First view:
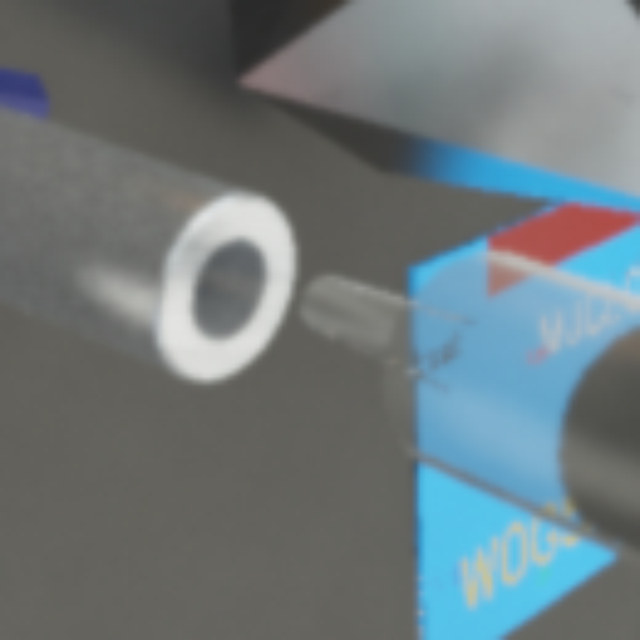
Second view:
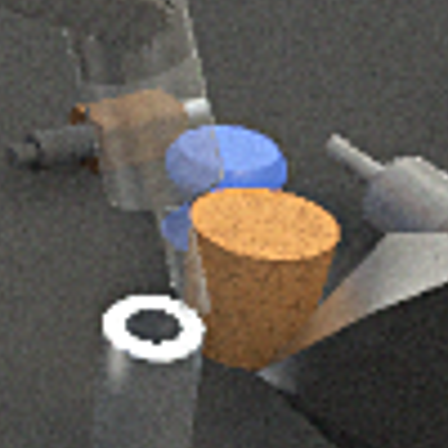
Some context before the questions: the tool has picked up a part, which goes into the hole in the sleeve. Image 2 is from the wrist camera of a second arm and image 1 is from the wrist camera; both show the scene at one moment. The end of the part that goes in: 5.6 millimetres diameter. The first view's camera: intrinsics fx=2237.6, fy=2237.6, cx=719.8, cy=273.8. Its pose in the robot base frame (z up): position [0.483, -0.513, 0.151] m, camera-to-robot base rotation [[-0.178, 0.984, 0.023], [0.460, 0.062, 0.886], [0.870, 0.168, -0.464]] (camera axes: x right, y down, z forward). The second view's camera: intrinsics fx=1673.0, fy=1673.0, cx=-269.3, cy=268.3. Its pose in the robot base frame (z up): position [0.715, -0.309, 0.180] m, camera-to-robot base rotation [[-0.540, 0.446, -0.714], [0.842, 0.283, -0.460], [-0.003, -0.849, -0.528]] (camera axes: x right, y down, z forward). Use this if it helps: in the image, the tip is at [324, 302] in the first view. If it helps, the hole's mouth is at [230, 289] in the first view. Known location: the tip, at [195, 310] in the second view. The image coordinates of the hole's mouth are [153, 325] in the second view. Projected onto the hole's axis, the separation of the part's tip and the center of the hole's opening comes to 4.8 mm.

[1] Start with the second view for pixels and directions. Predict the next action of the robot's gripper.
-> Swing the part's back end 18° to the right and 8° nearer to the camera, pivoting on its tip. Shift the part 6 mm to the left. Then slide it straight in.
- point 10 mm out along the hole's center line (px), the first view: [324, 326]
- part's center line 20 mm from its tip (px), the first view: [464, 358]
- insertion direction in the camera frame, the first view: [-0.84, -0.28, 0.46]
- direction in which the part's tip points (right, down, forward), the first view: [-0.66, -0.20, 0.73]
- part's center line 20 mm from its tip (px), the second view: [168, 196]
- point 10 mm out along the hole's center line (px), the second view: [159, 275]
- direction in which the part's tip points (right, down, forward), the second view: [0.32, 0.86, 0.39]
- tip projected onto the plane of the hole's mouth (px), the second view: [192, 334]
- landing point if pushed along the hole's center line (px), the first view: [280, 285]
